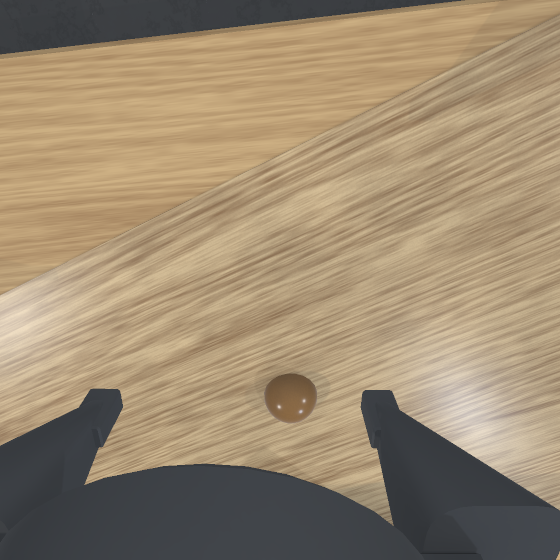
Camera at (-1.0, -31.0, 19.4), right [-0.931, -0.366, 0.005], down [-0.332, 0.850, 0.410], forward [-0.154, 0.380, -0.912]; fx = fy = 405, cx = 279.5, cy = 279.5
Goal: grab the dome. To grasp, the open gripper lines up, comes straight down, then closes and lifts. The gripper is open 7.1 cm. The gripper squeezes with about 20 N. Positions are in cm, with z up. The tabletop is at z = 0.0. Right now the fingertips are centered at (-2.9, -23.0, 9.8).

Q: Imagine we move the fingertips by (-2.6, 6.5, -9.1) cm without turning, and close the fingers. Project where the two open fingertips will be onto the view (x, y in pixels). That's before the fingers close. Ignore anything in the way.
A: (198, 388) and (322, 388)

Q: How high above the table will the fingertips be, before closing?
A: 0.8 cm

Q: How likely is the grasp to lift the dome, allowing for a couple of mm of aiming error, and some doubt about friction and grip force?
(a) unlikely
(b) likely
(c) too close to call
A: a
